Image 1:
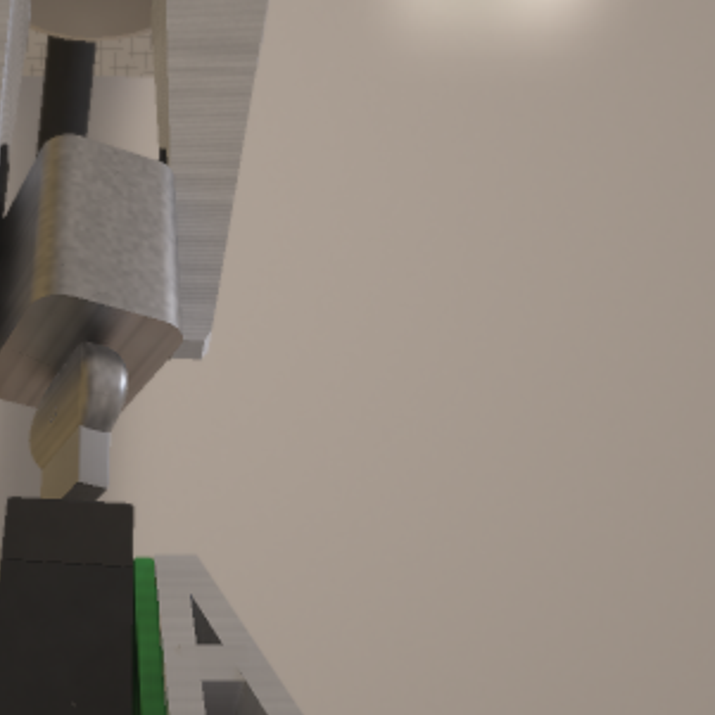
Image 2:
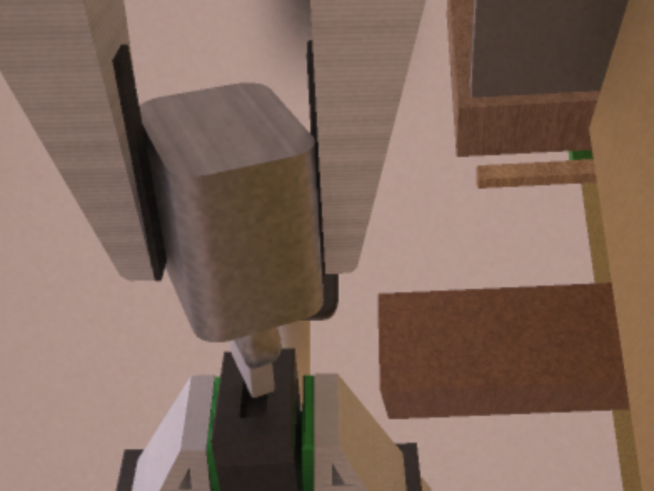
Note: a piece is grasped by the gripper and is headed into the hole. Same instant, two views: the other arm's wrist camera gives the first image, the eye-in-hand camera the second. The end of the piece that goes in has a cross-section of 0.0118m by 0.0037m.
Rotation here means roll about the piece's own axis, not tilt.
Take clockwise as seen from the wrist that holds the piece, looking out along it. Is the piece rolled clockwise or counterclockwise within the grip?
counterclockwise
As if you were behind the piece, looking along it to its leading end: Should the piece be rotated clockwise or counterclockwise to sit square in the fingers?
clockwise
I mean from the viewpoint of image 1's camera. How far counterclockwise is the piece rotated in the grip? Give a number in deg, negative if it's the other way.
-22
